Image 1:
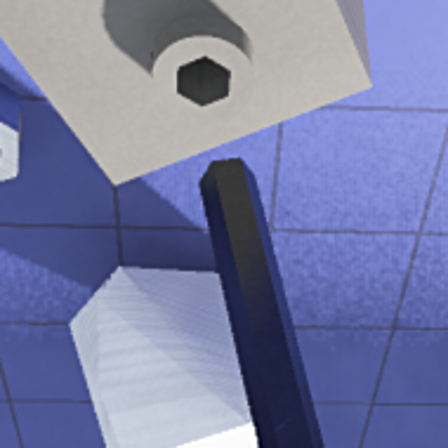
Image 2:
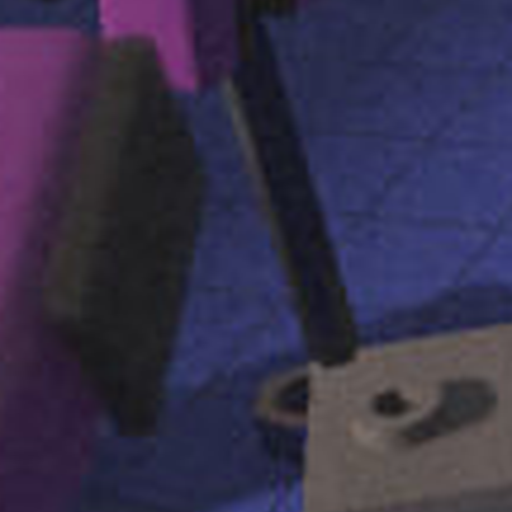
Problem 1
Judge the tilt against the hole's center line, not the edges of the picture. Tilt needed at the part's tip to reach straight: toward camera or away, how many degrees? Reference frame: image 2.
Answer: Toward, 8.9°
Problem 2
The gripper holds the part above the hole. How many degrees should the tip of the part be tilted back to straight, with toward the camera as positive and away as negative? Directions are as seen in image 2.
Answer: +8.9°
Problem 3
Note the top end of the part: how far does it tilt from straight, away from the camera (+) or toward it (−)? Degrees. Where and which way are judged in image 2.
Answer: -8.9°
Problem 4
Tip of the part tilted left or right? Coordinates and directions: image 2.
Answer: Right
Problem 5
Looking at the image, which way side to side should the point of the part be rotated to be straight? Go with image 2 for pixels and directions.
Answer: Left
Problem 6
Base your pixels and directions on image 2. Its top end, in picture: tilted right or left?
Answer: left
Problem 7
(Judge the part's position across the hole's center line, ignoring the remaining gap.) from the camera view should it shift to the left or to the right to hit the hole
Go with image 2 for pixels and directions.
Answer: to the right
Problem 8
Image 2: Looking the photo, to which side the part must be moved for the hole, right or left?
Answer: Right
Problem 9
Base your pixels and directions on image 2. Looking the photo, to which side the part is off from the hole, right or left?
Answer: Left
